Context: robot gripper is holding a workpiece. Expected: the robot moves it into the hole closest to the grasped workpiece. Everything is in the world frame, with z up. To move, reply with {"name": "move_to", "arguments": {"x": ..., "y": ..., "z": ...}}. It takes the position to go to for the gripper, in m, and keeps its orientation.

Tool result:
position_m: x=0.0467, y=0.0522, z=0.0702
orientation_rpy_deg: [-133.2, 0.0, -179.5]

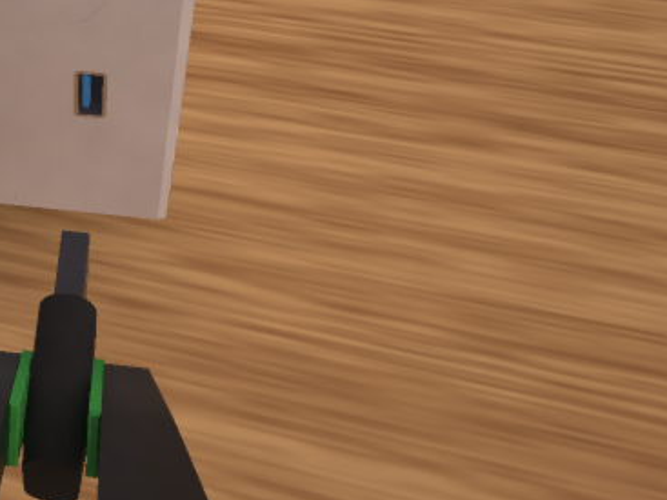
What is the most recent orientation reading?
[-133.2, 0.0, -179.5]
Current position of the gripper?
x=0.0467, y=0.0522, z=0.0702
